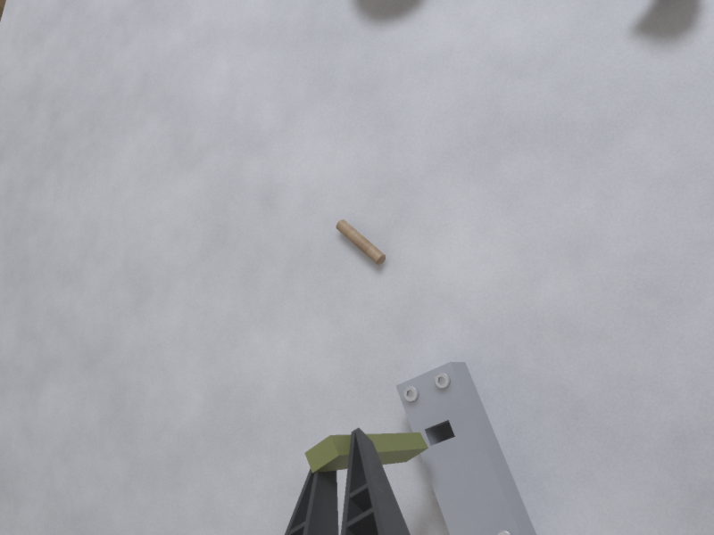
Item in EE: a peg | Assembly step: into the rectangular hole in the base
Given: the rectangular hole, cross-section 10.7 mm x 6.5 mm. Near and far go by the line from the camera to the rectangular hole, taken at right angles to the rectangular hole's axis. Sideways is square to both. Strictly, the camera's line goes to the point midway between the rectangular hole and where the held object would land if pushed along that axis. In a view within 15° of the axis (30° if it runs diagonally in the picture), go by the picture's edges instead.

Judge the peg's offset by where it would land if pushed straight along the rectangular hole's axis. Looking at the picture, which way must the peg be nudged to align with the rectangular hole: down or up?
Up
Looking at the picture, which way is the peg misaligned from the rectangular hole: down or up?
Down
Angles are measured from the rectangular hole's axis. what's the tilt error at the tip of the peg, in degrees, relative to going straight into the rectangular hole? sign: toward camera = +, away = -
+2°
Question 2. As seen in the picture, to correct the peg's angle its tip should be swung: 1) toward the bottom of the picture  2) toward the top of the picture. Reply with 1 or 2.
2
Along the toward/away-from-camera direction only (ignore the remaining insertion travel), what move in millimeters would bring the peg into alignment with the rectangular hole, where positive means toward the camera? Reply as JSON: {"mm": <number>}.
{"mm": 7.0}
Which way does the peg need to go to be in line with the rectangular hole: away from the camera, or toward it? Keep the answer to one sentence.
It needs to go toward the camera.
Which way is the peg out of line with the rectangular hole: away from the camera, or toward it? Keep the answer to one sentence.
It is out of line away from the camera.
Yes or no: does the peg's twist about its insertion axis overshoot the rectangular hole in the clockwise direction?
No
